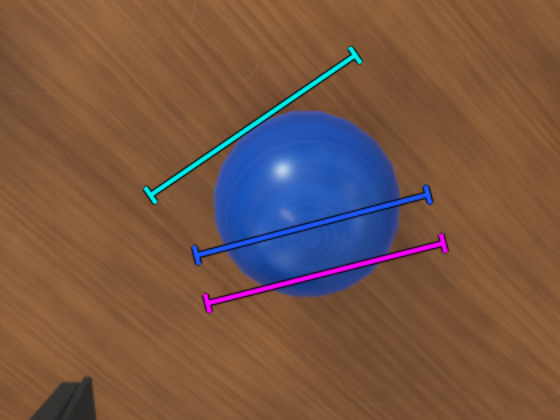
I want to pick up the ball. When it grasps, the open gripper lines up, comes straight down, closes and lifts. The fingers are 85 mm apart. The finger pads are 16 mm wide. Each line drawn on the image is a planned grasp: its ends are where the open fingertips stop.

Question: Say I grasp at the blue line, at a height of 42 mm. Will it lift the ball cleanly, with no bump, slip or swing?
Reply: Yes
